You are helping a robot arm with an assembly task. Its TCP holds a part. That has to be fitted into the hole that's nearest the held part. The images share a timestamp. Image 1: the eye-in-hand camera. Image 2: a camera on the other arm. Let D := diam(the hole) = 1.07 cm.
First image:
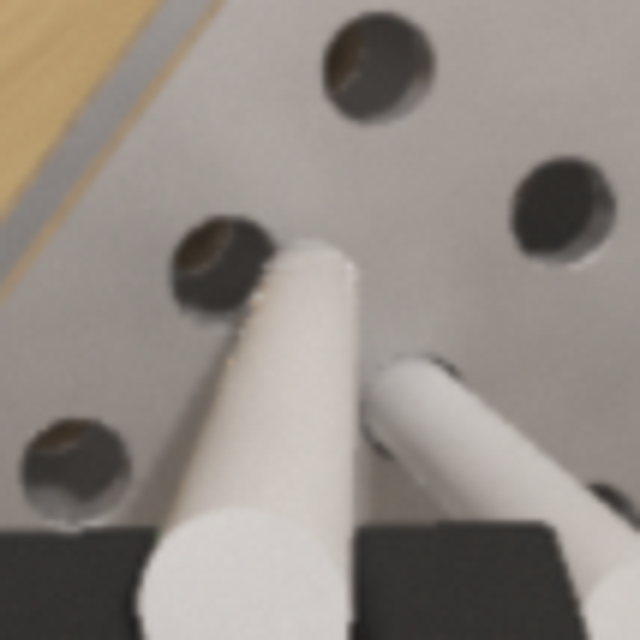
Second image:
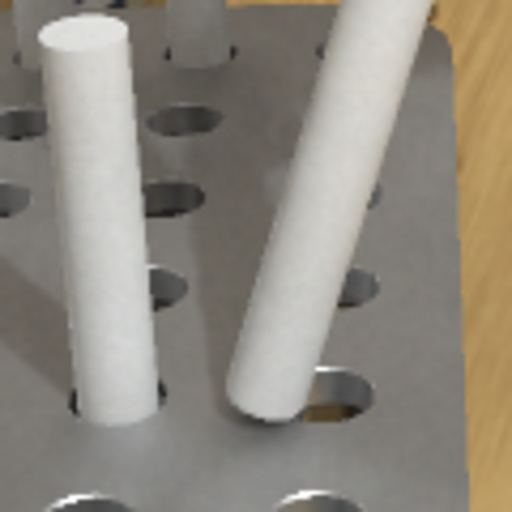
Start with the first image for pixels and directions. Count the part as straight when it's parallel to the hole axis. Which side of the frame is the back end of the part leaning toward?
Left
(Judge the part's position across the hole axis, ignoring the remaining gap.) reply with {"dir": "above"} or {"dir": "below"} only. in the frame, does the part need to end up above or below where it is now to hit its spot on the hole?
{"dir": "above"}
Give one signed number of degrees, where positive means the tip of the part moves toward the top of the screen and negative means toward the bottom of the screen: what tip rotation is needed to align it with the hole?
5
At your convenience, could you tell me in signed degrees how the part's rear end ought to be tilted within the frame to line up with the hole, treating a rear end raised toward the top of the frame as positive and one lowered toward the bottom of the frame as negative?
-5°
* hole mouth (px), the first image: (226, 273)
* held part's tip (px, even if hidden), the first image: (309, 287)
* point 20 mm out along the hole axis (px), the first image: (285, 334)
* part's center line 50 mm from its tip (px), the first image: (281, 425)
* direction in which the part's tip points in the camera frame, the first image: [0.19, -0.08, 0.98]
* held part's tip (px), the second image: (263, 401)
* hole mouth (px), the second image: (326, 393)
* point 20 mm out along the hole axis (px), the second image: (319, 238)
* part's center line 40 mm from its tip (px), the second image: (364, 71)
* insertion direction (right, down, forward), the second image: [0.03, 0.91, 0.41]
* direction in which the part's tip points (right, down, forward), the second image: [-0.28, 0.92, 0.28]
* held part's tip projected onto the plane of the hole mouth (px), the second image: (263, 412)
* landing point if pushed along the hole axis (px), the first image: (305, 283)
